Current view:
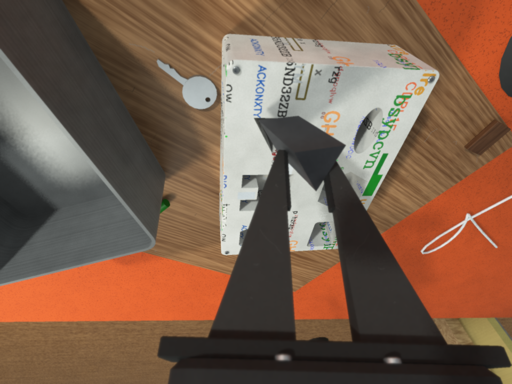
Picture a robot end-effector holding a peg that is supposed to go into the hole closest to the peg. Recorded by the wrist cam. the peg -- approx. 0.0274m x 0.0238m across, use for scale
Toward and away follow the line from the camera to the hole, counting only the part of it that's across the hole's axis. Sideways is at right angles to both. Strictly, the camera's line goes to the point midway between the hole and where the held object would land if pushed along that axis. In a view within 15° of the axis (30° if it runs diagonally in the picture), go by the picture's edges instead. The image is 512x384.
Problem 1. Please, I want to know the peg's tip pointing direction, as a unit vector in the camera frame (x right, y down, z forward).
[-0.29, -0.48, 0.83]

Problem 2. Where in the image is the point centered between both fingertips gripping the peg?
(303, 152)

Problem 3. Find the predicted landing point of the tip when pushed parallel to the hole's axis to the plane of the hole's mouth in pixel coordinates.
(276, 125)

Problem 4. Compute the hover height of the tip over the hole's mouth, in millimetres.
5.6 mm

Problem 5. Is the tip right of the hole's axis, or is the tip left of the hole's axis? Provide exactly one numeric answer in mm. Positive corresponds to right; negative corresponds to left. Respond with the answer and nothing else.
1.6

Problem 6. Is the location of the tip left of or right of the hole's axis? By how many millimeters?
right, 1.6 mm

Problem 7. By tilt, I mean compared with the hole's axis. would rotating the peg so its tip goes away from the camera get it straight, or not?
no

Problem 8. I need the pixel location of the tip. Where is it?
(278, 129)

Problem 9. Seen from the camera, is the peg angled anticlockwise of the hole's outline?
Yes

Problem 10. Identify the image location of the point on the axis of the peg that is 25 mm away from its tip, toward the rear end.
(294, 142)

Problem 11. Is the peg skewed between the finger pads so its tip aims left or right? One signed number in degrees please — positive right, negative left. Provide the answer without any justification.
-17

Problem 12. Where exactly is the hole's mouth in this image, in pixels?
(276, 130)

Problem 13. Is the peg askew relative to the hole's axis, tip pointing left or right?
left

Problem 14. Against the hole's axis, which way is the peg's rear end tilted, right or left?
right

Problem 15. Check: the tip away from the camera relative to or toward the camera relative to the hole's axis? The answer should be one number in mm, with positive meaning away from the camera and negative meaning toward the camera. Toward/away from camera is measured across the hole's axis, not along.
-3.8

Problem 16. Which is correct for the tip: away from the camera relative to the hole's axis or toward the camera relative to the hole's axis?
toward
